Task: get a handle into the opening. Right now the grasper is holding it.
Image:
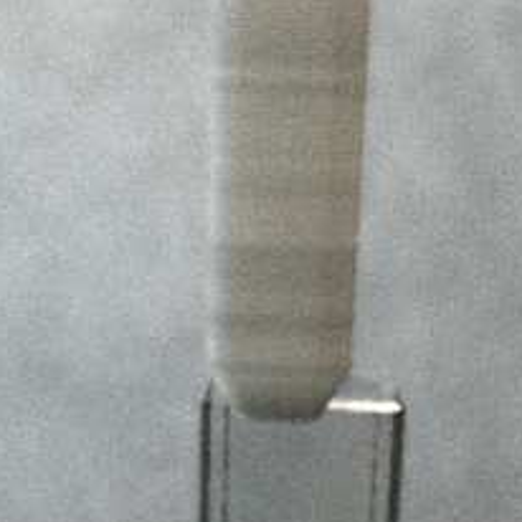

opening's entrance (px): [303, 383]
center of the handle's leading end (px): [276, 415]
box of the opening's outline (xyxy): [227, 370, 380, 397]
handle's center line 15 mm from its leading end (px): [283, 227]
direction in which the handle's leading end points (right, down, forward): [-0.04, 0.97, 0.22]
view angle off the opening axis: 74 deg

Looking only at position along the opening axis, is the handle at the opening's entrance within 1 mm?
yes
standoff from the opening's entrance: 0.2 mm
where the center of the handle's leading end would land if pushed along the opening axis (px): [276, 417]

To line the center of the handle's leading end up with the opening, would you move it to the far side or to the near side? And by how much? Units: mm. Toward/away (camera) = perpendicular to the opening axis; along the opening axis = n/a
10.0 mm to the far side

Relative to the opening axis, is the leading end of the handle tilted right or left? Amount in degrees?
0 deg

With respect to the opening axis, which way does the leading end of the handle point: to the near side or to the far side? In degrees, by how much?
1 deg to the far side
